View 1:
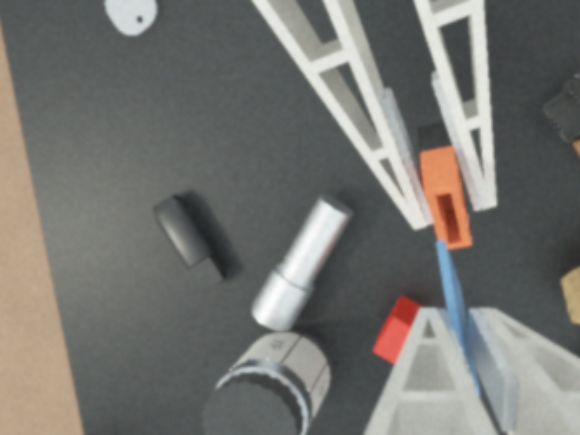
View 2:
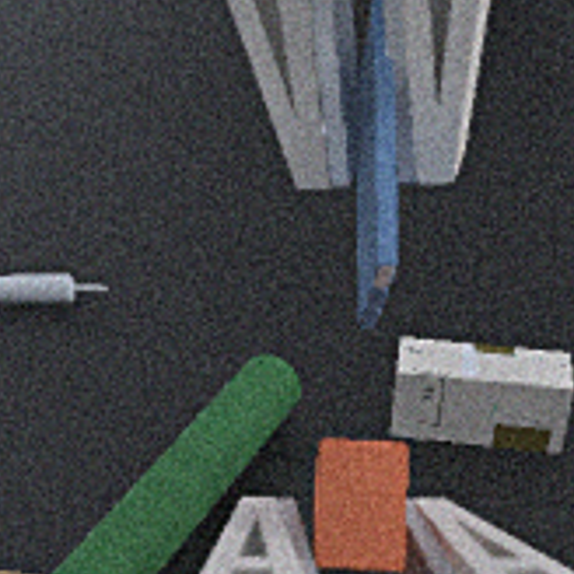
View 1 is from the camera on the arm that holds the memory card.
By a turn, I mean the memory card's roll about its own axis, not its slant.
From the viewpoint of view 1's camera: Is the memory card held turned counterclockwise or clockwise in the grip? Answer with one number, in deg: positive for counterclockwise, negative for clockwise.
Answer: +17
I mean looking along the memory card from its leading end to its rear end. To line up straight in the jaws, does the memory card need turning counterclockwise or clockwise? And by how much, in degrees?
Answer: counterclockwise, 17°
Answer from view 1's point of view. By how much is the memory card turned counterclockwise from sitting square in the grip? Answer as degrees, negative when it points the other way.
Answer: +17
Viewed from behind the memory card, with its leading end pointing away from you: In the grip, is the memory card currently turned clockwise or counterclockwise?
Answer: counterclockwise
